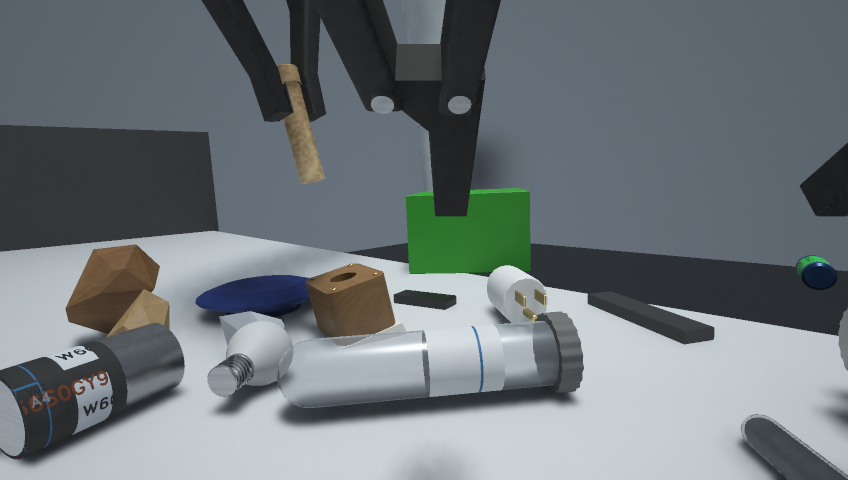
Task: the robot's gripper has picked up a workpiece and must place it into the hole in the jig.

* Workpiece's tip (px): x=313, y=180
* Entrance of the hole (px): x=343, y=277
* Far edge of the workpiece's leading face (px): x=313, y=182
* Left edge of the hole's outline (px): x=329, y=280
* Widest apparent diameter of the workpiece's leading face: 25 px
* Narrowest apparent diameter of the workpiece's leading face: 3 px
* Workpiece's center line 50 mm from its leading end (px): x=290, y=99
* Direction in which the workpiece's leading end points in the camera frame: [0.25, 0.97, 0.06]
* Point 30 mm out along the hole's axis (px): x=330, y=231

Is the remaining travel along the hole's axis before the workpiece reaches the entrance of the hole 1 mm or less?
No
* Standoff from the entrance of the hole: 62.0 mm
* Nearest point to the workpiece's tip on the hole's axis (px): x=317, y=180
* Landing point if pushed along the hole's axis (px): x=338, y=276
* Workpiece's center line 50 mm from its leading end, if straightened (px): x=290, y=95

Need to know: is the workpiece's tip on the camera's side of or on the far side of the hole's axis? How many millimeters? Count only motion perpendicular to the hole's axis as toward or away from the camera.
Hard to tell from this view: probably between 0.0 mm and 10.0 mm to the far side. A closer look or another angle would help.

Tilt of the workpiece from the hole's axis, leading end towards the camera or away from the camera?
Towards
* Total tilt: 10°
